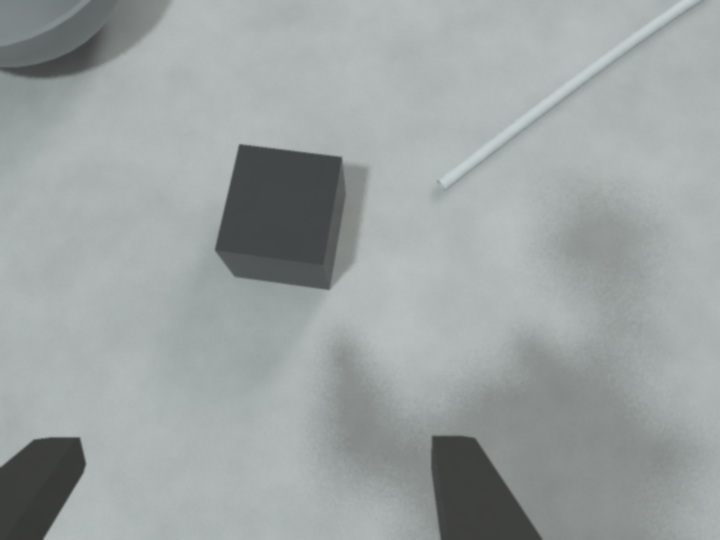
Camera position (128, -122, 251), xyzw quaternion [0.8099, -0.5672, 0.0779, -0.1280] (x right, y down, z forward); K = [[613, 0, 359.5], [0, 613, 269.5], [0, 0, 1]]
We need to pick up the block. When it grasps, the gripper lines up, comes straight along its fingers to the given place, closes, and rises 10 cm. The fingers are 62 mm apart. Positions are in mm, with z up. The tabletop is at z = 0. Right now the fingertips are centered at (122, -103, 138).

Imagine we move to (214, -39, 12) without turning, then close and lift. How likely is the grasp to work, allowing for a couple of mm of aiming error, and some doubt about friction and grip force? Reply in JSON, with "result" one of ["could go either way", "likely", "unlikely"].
{"result": "unlikely"}

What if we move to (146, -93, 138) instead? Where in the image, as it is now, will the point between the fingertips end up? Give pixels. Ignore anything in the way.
(258, 312)

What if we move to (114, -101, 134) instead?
(235, 491)

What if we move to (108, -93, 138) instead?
(175, 511)
